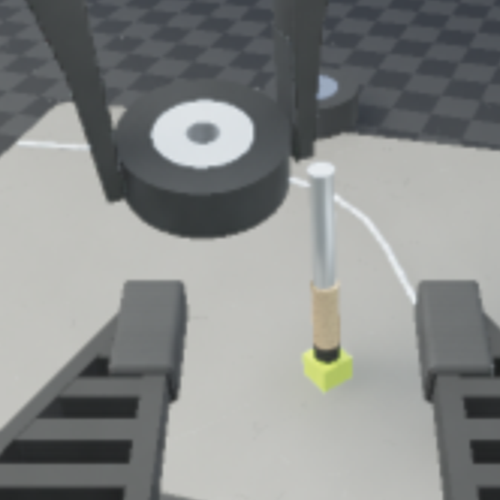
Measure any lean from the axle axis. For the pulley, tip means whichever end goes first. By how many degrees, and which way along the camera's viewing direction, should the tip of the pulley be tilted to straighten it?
10.8° toward the camera
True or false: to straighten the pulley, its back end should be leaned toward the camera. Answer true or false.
false
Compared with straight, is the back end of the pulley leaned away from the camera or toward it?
Toward the camera
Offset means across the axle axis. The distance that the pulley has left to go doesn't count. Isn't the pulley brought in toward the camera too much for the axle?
Yes
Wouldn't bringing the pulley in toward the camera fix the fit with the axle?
No
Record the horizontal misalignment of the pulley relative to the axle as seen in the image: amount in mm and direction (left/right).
32 mm left
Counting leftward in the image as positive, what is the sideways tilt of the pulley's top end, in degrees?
-3.4°
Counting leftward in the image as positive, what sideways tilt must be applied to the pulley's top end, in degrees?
3.4°
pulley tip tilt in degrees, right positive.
-3.4
